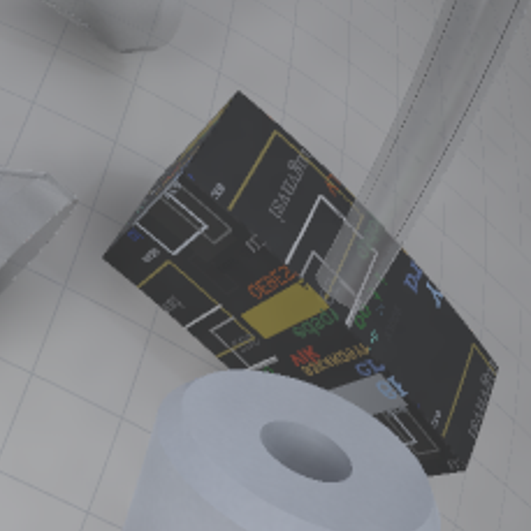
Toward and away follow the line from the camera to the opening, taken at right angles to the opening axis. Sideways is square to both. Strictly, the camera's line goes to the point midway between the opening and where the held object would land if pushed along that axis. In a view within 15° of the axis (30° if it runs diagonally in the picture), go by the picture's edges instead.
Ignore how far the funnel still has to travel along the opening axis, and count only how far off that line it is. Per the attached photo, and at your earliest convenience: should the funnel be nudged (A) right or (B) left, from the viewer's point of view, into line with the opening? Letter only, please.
A

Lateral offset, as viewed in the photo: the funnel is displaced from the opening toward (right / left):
Left

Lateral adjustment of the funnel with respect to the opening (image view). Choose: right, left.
Right

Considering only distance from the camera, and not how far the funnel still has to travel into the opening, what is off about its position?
It is too close to the camera

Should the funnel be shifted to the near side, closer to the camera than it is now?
No

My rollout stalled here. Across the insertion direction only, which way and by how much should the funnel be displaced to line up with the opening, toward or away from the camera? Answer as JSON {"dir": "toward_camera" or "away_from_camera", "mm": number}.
{"dir": "away_from_camera", "mm": 4}

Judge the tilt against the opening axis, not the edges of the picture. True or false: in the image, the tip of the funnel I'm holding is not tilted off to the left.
False

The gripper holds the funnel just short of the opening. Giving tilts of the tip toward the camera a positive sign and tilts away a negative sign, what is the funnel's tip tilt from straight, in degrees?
-6°

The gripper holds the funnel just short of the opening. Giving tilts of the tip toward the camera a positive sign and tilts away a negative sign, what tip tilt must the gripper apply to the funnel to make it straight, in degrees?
+6°
